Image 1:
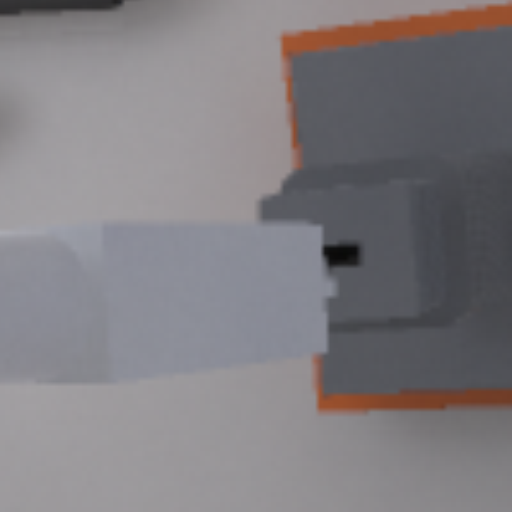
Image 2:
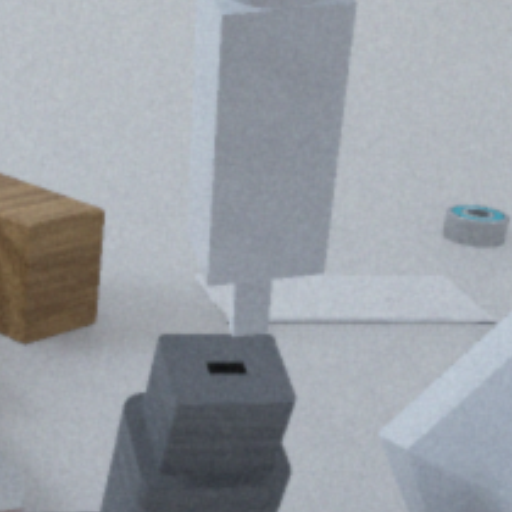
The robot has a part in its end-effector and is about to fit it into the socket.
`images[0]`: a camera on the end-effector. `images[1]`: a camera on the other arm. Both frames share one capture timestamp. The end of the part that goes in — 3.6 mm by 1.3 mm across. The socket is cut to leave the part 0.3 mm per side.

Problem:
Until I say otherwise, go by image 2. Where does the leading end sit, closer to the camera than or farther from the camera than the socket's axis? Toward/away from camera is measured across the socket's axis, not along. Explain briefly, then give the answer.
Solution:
Image 2: leading end at (248, 331), socket at (226, 367)
Image 1: leading end at (316, 288), socket at (337, 255)
Let g be the gap along the axis, d the offset away from image 2's camera, and s the offset to the right in image 2
s ≈ 1.1 mm
In image 2 it looks 4.0 mm out along the axis: 0.76 g + 0.65 d = 4.0
In image 1 it looks 2.0 mm across the axis (down is positive): -0.83 d + 0.56 s = 2.0
Solving: g = 6.7 mm, d = -1.7 mm
Final answer: Closer

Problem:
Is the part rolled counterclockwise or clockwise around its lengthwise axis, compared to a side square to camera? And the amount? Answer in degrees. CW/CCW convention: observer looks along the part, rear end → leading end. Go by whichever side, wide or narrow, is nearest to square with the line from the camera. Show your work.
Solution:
Across its leading end, its midline runs from (230, 333) to (265, 329)
Square to the camera, that would run from (230, 330) to (266, 332)
So it's rolled about 16° counterclockwise
Final answer: Counterclockwise, 16°

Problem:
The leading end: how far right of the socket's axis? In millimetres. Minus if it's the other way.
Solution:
1.1

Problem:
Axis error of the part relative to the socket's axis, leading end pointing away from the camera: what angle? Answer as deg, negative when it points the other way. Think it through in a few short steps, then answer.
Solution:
If it were straight, the part would be seen about 51° from end-on
It's seen about 52° from end-on
Its rear end leans 52 - 51 = 1° farther from the camera, so its leading end points closer to the camera
Final answer: -1
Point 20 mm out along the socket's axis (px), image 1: (247, 279)
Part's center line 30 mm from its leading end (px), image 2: (270, 50)
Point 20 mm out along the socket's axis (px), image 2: (271, 210)
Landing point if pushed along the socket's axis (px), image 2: (233, 380)
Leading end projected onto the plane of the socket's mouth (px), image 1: (342, 279)

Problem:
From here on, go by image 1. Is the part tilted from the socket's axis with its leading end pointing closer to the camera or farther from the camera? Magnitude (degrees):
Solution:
Closer, 7°

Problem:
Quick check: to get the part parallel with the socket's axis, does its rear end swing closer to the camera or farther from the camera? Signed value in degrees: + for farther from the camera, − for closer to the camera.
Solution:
-7
